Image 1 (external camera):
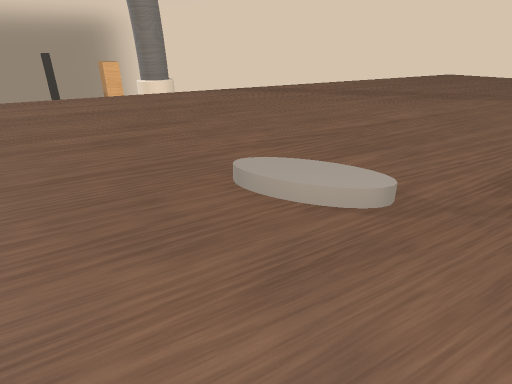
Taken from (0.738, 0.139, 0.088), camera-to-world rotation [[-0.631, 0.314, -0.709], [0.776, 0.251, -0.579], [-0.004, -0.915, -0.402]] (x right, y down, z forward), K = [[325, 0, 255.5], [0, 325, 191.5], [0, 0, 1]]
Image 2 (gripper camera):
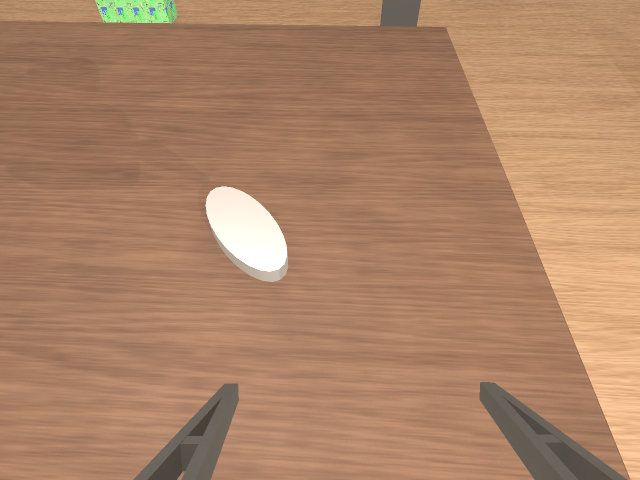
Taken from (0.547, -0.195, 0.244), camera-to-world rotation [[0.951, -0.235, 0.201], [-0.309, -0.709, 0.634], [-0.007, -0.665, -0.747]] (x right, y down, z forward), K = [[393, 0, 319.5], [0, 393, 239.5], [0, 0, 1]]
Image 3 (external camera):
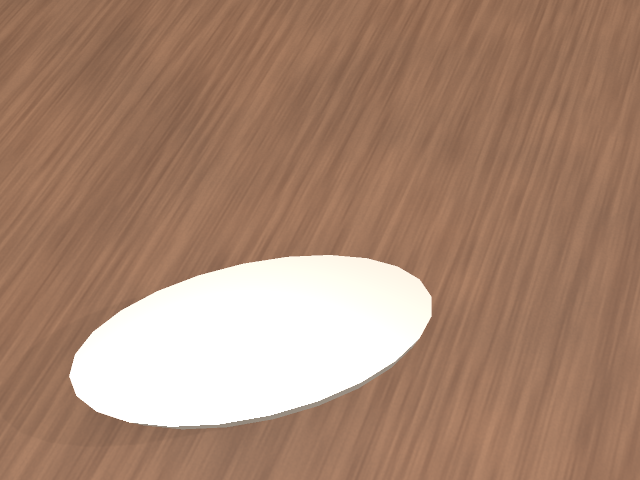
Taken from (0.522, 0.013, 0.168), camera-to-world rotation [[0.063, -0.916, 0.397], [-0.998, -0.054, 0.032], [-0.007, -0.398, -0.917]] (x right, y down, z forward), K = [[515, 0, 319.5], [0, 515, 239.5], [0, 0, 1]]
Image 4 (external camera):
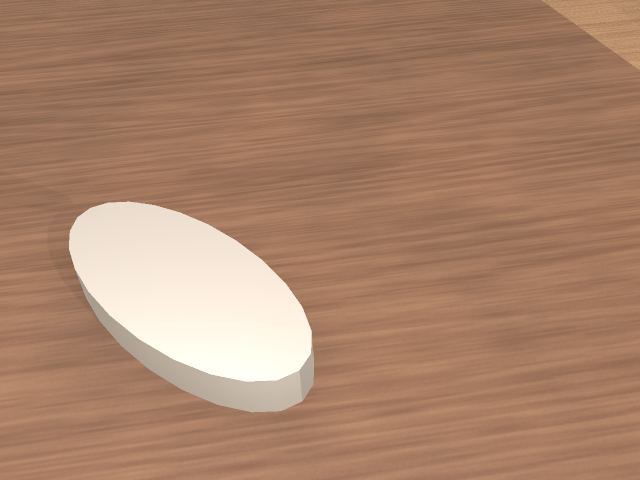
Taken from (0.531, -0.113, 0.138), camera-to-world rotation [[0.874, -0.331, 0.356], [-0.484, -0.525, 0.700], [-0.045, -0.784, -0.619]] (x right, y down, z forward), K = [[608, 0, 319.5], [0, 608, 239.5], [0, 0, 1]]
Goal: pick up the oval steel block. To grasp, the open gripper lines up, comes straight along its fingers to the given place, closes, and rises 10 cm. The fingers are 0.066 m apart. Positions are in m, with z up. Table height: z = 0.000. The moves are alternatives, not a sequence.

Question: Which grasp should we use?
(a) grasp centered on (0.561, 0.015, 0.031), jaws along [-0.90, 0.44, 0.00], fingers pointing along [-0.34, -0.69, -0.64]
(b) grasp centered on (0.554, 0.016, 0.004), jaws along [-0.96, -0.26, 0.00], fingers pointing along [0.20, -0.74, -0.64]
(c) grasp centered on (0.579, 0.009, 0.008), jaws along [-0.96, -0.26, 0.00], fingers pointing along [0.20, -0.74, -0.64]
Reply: (b)

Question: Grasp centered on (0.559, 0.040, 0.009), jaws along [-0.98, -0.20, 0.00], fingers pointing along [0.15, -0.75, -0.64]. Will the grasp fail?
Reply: No

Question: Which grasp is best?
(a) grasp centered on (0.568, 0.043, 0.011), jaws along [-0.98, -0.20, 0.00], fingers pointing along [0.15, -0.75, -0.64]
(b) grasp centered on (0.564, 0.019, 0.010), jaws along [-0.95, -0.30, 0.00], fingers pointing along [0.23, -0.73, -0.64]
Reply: (b)
